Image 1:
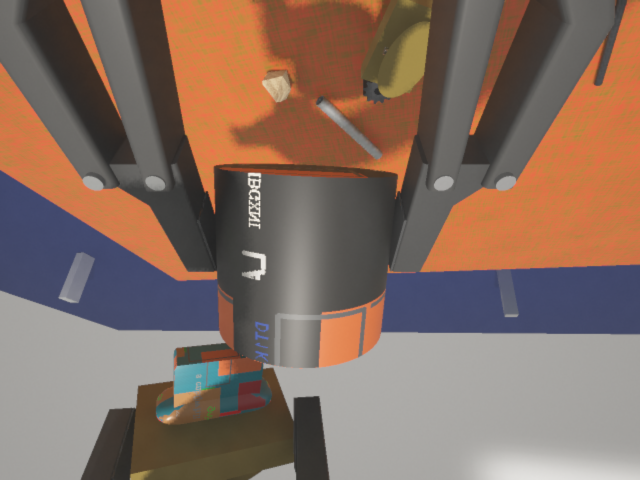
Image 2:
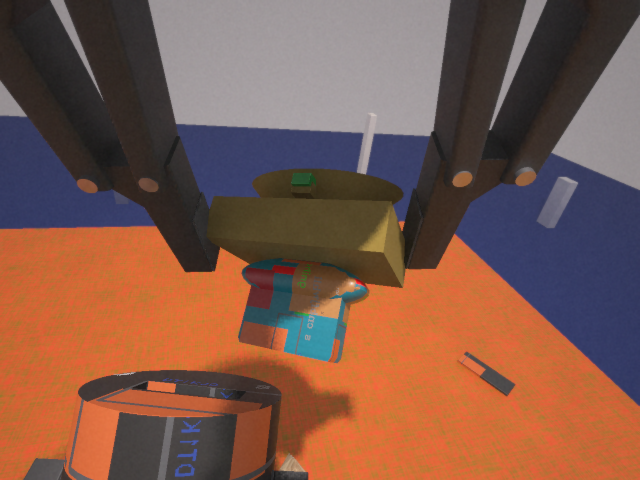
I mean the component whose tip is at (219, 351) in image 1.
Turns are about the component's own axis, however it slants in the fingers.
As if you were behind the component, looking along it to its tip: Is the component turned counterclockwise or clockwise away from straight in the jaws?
Clockwise
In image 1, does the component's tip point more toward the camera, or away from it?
Toward
